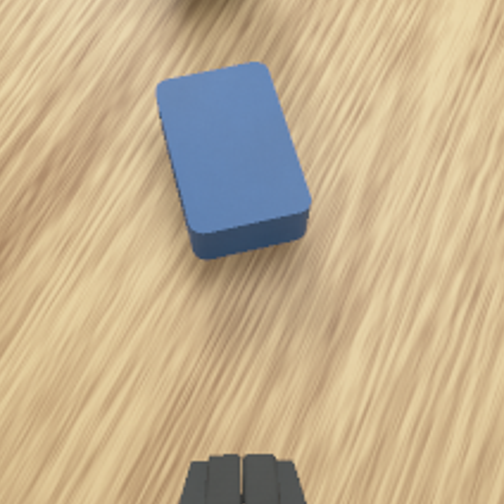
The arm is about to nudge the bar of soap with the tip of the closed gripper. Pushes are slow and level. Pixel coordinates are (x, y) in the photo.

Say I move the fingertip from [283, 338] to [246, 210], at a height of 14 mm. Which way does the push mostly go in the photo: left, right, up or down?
up

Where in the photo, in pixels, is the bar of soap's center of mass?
[231, 159]

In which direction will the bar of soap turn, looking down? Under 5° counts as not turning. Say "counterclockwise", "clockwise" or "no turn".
no turn
